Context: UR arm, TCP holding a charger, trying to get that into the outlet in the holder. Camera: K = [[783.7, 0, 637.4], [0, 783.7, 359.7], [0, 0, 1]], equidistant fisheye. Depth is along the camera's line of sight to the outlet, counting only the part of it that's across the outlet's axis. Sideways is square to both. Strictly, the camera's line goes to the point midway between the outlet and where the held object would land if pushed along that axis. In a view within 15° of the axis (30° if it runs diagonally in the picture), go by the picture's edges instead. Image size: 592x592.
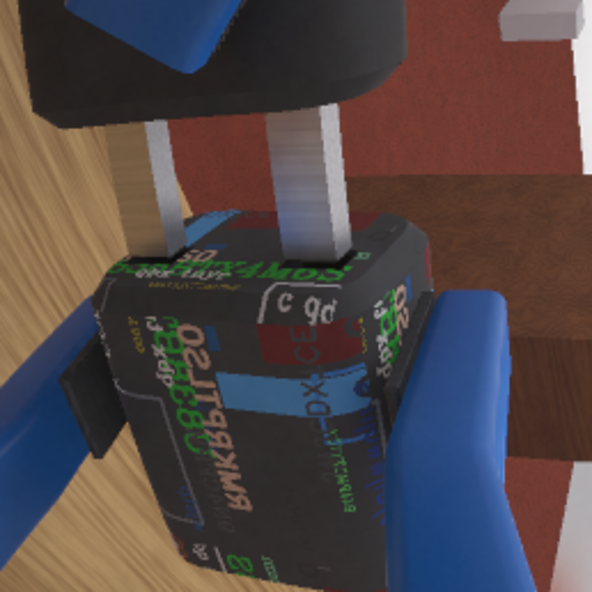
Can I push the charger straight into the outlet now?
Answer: Yes. It's lined up and straight, so push it straight in.
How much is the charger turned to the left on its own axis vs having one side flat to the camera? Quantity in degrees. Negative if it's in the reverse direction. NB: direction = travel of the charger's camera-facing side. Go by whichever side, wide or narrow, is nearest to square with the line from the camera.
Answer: 35
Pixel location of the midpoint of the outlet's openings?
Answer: (234, 256)
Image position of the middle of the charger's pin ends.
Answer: (233, 254)
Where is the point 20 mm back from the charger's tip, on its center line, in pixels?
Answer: (207, 77)
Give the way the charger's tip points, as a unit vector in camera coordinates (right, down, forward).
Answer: [-0.03, 0.86, 0.50]
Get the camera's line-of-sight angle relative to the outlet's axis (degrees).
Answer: 70°
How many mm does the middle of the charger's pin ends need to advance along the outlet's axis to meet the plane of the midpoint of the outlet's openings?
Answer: 0.2 mm
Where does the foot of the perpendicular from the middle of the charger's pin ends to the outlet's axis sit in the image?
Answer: (233, 254)
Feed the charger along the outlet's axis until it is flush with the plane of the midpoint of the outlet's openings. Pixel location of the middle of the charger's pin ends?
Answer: (234, 256)
